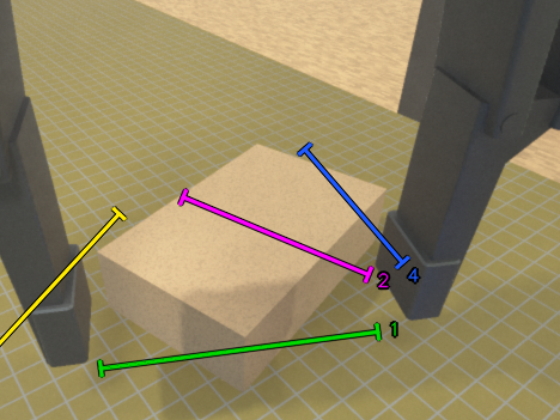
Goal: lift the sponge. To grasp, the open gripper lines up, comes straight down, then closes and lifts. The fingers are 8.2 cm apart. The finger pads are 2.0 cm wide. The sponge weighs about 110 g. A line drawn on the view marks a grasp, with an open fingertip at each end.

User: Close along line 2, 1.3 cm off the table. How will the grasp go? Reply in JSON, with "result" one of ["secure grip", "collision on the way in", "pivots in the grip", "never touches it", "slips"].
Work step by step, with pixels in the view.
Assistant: Open fingertips: [183, 197] and [368, 274]
Way in: clear.
The fingers overlap it by 1.2 cm from their tips.
Width at the pads: 5.9 cm
Once gripped, the pads press on it head-on.
Weight: about 110 g
Center of mass: [251, 246], 1.0 cm horizontally from the middle of where it's gripped
The pads can hold that.
Answer: {"result": "secure grip"}
